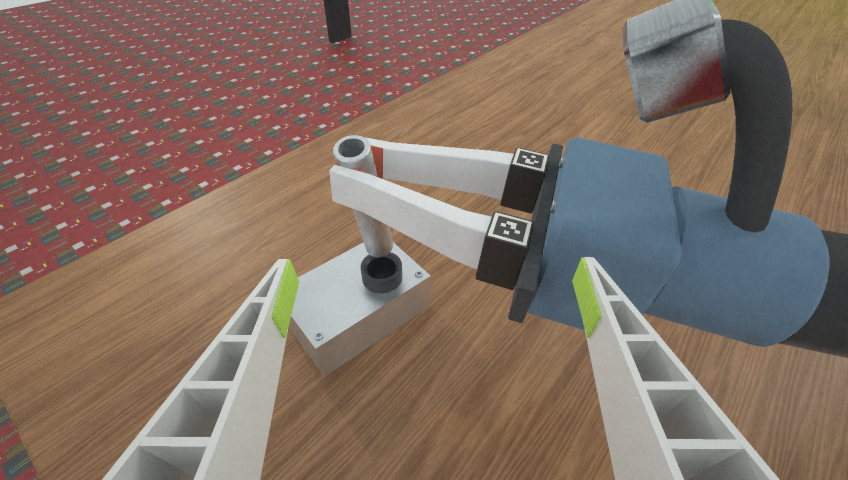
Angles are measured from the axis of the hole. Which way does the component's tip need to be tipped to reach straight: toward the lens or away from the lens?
Toward the lens, by 12°.
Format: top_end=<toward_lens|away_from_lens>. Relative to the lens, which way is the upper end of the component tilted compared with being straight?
top_end=toward_lens
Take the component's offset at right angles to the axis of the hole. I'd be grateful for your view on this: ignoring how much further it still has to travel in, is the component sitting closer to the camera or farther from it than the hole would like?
farther
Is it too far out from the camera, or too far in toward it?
Too far out from the camera, 7.7 mm.
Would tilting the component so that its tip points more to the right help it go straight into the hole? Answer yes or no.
no
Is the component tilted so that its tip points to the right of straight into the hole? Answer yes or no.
yes
